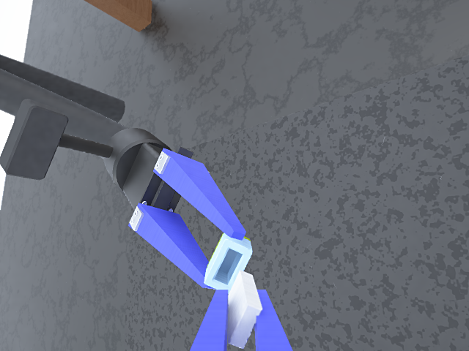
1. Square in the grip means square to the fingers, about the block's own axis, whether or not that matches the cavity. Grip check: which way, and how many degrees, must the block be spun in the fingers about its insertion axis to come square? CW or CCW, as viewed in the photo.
CCW 25°
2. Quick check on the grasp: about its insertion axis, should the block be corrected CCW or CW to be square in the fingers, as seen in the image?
CCW
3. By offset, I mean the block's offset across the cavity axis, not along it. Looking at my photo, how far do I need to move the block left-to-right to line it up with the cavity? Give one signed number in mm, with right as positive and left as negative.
-5.4 mm
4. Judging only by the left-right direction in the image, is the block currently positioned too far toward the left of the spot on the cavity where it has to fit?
No
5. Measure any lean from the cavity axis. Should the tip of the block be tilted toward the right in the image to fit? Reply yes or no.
yes
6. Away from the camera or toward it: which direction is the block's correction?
Toward the camera.
